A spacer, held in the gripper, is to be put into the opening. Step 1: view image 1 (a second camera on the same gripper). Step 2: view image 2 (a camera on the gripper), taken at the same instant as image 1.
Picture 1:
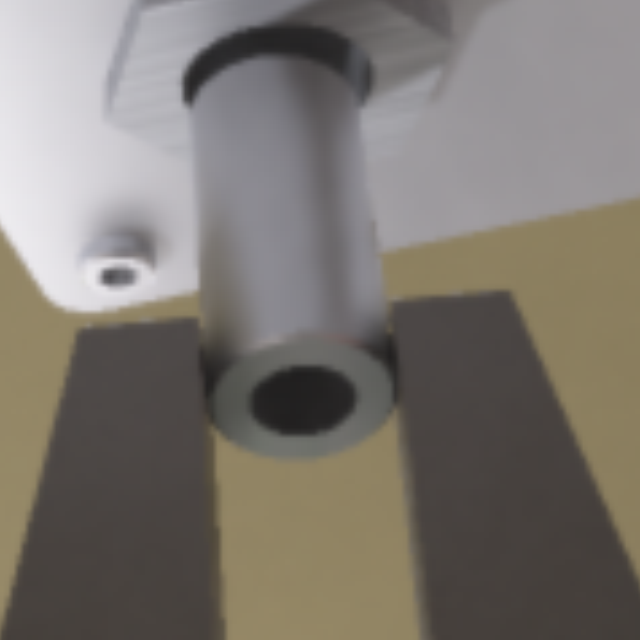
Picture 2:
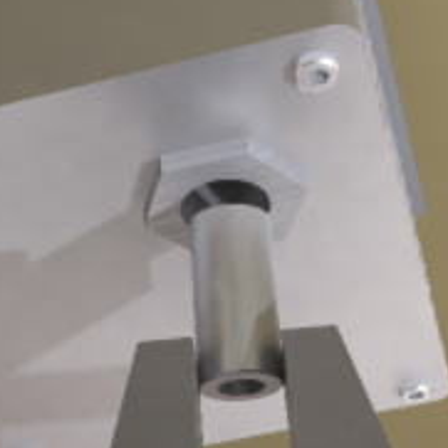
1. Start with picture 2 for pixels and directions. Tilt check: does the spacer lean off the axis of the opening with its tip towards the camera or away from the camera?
Towards
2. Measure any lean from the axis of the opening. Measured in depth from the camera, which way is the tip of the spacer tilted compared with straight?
Toward the camera
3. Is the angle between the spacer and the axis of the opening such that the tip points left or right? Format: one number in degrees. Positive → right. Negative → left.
+1
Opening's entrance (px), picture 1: (278, 84)
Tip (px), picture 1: (274, 119)
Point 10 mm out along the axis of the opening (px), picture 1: (291, 236)
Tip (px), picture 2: (230, 223)
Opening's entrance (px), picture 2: (225, 208)
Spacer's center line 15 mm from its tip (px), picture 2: (238, 346)
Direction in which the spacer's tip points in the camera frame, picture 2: [-0.07, -0.85, 0.53]
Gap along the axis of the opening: 2.3 mm
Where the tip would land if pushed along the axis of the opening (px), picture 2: (228, 207)
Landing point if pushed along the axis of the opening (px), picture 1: (271, 85)
